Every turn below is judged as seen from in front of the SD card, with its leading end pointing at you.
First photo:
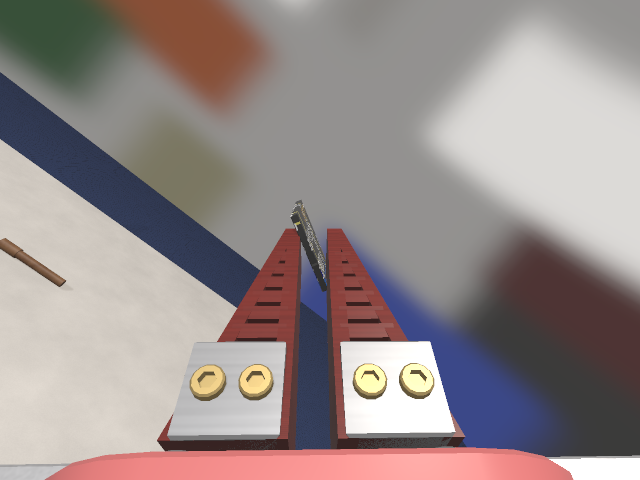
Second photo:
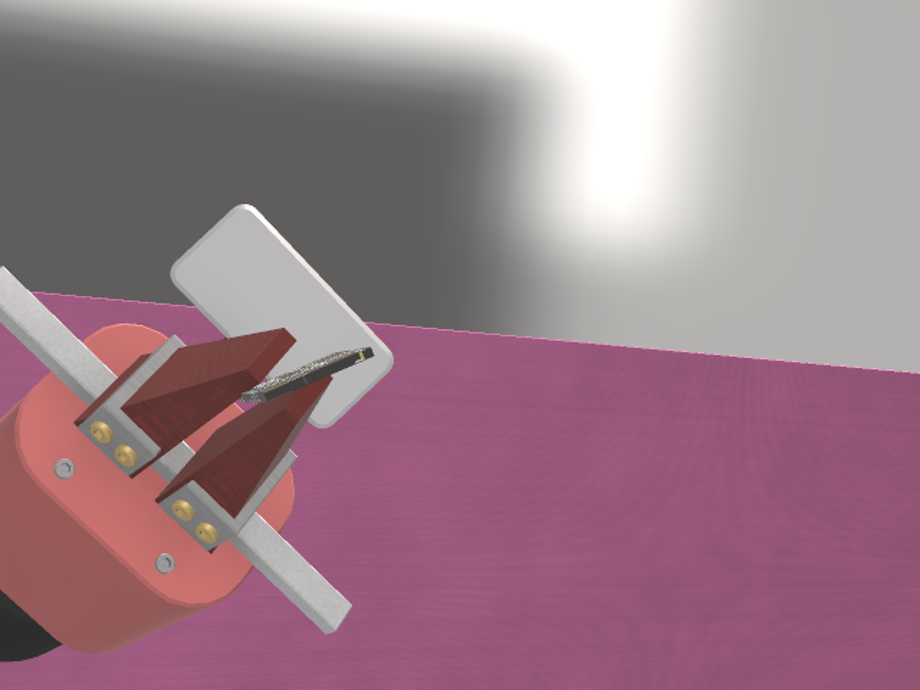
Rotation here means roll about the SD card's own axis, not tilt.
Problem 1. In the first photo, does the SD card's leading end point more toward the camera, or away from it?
Away
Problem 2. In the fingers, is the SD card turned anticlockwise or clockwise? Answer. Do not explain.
Clockwise
